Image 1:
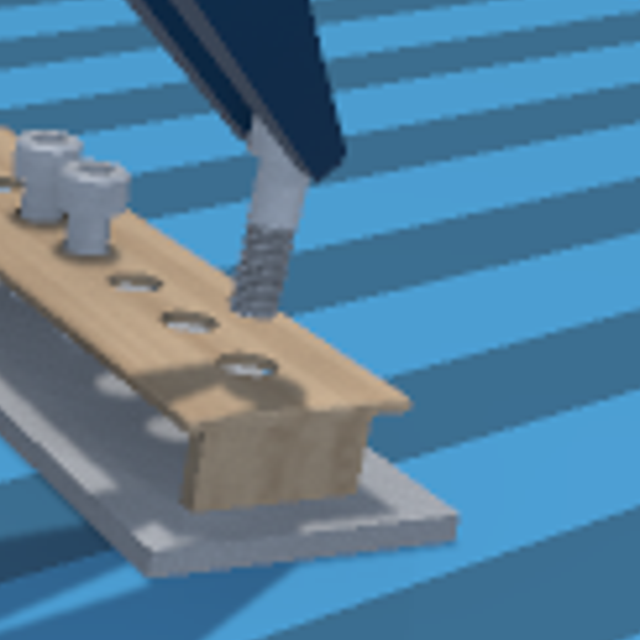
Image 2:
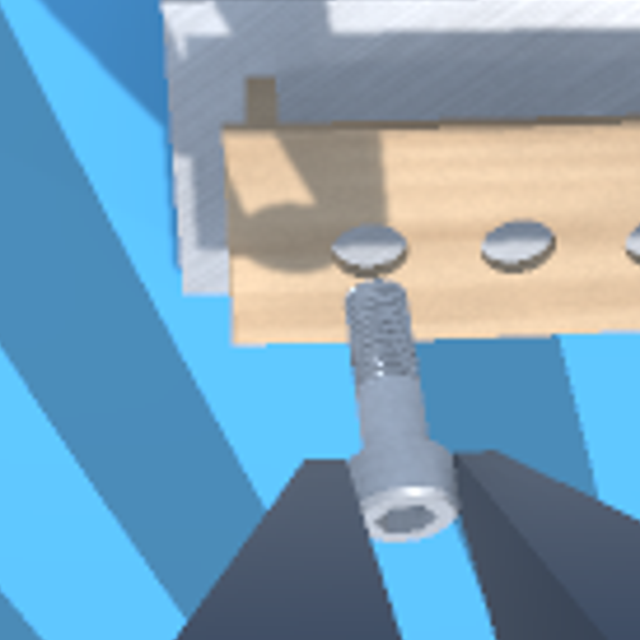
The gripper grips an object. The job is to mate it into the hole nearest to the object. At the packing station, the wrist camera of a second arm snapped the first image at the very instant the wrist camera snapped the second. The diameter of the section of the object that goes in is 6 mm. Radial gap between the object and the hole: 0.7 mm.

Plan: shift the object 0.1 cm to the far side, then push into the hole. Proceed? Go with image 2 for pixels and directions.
Not yet. Tilt the object's rear end 2 degrees left and 6 degrees to the near side, pivoting on its leading end. Then make that move, and slide it straight in.
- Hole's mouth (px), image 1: [247, 364]
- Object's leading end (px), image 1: [251, 312]
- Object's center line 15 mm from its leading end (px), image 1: [280, 186]
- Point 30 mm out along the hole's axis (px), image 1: [289, 115]
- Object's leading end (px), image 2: [375, 296]
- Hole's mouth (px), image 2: [370, 251]
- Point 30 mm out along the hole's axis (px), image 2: [393, 507]
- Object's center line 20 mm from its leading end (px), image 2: [400, 482]
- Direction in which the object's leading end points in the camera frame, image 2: [-0.08, -0.69, 0.72]
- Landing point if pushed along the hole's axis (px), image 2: [370, 247]
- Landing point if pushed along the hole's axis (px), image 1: [242, 364]
